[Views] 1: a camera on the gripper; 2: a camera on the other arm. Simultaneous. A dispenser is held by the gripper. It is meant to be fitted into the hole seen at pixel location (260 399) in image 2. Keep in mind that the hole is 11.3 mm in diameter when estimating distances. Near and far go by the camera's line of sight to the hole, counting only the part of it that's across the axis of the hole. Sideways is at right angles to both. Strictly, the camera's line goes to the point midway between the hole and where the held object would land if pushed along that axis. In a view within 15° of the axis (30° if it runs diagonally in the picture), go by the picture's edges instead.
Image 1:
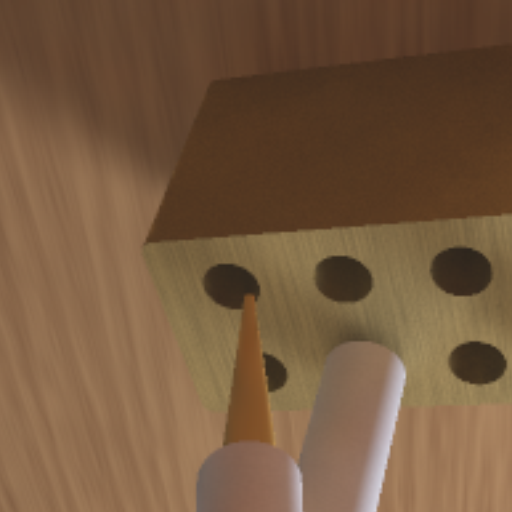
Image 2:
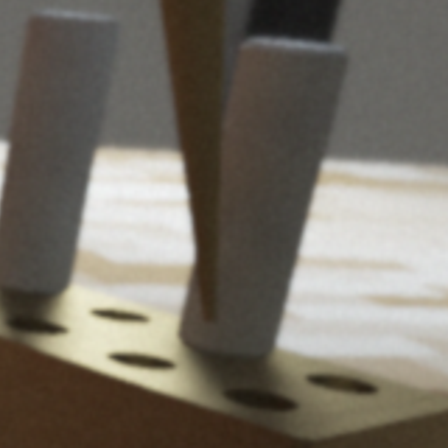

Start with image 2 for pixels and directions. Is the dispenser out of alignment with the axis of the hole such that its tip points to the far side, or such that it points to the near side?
Near side
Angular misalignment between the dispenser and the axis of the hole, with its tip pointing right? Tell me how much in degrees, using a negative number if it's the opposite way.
16
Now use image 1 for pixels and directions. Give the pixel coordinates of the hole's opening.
(231, 286)
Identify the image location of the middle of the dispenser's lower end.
(249, 298)
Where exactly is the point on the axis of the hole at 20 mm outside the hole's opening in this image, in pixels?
(206, 360)
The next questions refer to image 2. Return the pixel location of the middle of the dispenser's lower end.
(209, 320)
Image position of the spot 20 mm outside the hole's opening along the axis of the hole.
(293, 267)
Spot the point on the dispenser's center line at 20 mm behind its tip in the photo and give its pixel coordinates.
(202, 183)
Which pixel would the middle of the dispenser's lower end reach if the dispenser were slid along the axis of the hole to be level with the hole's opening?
(193, 389)
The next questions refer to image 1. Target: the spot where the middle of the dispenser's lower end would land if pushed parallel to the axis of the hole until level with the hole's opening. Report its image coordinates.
(262, 260)
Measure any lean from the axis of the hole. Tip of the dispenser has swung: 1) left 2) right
1
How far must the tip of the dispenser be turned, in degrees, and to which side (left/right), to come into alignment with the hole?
10 degrees, right
